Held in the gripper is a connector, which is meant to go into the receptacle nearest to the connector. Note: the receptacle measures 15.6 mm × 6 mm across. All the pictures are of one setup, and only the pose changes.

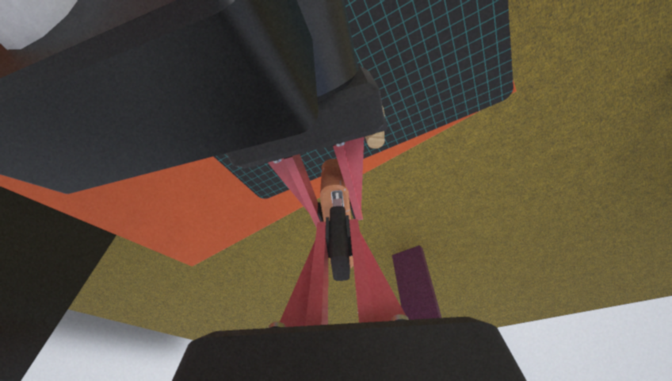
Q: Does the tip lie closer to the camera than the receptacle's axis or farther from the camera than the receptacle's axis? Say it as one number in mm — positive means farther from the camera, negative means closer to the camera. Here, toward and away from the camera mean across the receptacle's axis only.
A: 0.0
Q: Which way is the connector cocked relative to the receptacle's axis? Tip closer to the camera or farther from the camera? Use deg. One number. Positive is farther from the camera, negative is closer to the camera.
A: 0.0
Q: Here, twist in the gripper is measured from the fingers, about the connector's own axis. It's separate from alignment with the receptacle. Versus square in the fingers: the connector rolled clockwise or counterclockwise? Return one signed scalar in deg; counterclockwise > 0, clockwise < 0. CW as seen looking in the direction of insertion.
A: 0.0
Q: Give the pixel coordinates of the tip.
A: (338, 209)
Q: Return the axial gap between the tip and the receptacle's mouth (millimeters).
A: 7.5 mm

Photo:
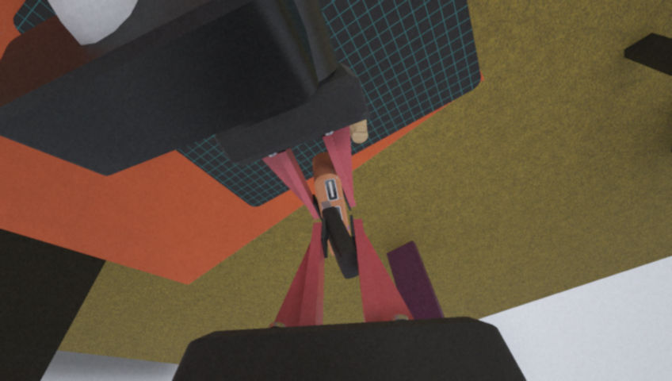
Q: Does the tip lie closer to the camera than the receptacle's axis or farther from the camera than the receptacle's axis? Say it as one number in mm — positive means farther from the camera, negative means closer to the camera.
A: 1.4
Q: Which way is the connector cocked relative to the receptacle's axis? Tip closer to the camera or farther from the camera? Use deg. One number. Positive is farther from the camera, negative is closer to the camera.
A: 0.5
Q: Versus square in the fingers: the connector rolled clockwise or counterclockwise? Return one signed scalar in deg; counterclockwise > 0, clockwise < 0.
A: 2.3
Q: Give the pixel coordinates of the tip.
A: (326, 211)
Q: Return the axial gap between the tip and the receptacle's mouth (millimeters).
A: 21.5 mm

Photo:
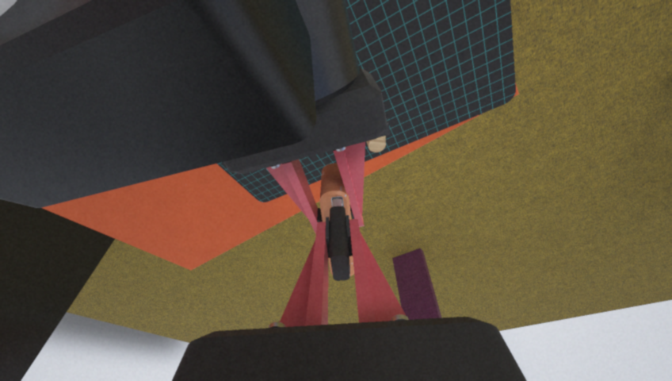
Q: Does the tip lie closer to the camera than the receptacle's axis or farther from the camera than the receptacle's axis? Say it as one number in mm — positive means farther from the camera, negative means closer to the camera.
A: 0.0
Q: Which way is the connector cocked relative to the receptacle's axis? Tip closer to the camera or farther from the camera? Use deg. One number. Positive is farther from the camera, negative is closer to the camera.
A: 0.0
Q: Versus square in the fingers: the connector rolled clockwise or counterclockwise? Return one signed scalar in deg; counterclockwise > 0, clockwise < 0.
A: 0.0
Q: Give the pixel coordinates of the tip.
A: (338, 209)
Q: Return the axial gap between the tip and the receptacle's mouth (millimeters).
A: 1.0 mm

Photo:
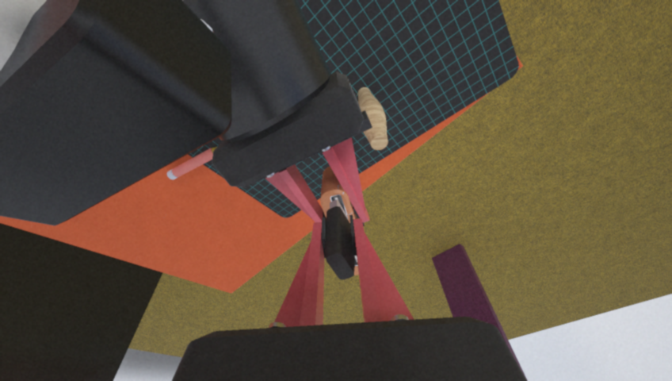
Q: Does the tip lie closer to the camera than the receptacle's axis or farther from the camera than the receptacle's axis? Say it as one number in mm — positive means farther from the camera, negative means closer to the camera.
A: -2.0
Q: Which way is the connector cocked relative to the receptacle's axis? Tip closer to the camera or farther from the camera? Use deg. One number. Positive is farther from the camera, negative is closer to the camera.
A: 0.0
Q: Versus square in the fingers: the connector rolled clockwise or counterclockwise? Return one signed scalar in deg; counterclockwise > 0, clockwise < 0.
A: 21.9
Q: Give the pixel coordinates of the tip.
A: (338, 210)
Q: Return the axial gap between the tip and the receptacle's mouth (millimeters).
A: 7.5 mm
